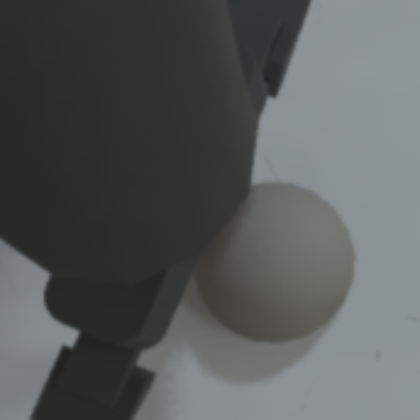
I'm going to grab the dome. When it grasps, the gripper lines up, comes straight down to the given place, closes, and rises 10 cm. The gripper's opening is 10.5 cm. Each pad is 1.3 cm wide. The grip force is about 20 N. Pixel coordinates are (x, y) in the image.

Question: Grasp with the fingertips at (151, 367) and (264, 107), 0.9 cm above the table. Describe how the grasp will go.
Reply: It slips out of the fingers as they lift.
